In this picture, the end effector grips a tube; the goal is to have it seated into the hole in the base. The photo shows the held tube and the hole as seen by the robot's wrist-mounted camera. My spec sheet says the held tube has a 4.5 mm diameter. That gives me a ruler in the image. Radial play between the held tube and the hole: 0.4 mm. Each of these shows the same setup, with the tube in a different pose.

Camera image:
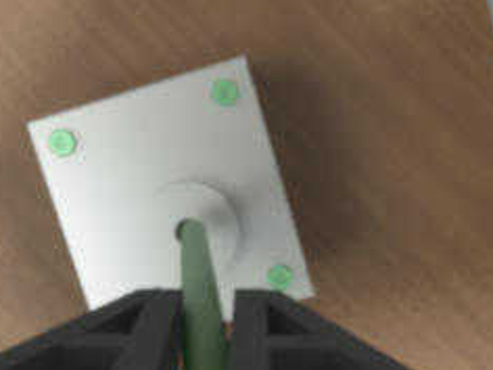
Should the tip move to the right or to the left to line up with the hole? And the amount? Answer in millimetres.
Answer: 1.2 mm left
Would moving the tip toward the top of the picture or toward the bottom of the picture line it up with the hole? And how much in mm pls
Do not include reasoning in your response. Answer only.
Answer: 1.1 mm down
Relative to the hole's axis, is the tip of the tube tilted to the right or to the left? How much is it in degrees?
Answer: 3 degrees left
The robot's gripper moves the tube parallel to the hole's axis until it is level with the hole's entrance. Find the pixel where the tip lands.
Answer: [194, 226]
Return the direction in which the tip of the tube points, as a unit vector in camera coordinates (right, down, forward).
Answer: [-0.08, -0.21, 0.97]
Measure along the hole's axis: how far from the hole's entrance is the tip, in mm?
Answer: Unclear when looking along the axis: about 0 to 14 mm. A look from the side would help.

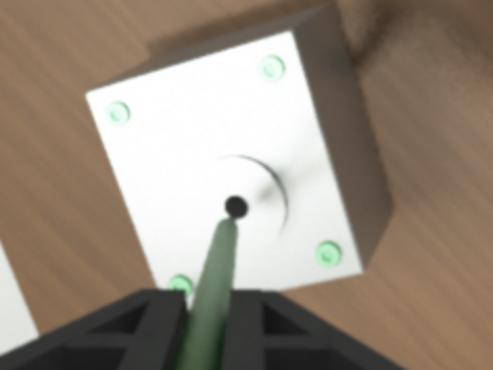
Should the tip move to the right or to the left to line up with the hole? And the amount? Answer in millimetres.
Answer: 1.5 mm left
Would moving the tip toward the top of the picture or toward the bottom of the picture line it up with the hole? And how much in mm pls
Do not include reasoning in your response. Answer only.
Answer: 0.6 mm up
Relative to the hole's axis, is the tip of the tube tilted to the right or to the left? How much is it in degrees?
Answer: 15 degrees left
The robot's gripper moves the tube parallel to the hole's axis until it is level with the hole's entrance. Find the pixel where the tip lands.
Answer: [243, 210]
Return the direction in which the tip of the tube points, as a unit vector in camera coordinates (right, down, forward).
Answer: [-0.02, -0.21, 0.98]
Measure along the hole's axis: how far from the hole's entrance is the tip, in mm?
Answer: 11.1 mm

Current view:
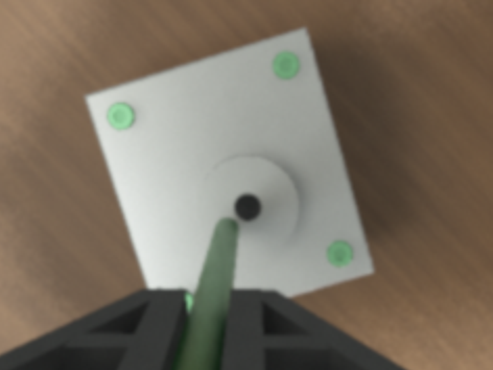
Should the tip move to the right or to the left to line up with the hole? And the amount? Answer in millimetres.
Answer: 3.8 mm right
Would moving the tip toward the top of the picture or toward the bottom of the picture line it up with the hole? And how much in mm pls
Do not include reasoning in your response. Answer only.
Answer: 3.4 mm up
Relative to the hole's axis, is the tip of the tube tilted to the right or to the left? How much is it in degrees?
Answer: 0 degrees
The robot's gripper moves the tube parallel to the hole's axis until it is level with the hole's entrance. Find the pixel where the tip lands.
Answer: [227, 225]
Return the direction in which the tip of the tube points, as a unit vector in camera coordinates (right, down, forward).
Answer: [-0.02, -0.21, 0.98]
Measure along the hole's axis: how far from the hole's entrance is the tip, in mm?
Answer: Unclear when looking along the axis: about 0 to 12 mm. A look from the side would help.
